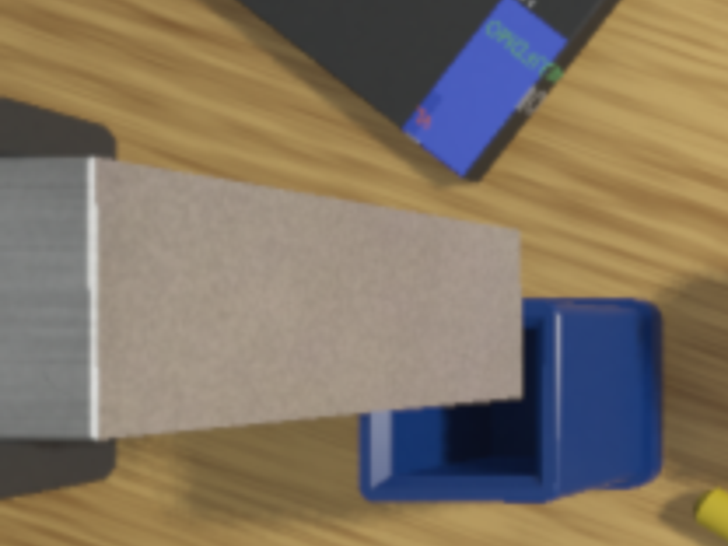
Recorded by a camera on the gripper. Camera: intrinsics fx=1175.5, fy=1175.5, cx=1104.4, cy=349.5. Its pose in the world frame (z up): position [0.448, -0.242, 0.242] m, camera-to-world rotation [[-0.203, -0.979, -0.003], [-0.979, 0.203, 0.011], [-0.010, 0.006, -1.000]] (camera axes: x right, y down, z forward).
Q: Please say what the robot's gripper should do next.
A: Shift the gripped part 14 mm toward the bottom of the picture and 12 mm further from the camera. Then slide it straight in.

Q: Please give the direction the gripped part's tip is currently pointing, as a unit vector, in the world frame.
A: [0.00, -0.01, -1.00]

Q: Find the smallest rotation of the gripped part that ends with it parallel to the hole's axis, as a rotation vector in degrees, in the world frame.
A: [1, 0, 0]

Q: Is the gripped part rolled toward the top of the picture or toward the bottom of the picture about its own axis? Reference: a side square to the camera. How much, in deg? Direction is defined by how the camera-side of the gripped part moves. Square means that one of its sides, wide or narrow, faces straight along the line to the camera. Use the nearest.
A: up, 2°

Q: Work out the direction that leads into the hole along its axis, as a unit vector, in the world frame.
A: [0.00, 0.00, -1.00]

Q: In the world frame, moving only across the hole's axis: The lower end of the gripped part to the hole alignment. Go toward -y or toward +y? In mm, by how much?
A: +y, 15 mm

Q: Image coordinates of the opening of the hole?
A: [457, 402]

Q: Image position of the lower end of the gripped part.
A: [439, 313]

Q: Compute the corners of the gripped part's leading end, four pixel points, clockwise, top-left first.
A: [357, 230], [521, 230], [522, 396], [358, 396]

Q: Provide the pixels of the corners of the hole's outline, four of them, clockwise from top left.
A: [383, 327], [531, 327], [531, 477], [383, 476]

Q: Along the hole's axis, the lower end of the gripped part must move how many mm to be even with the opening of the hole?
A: 26 mm

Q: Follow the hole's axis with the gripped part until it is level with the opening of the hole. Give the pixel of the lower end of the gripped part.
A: [527, 317]
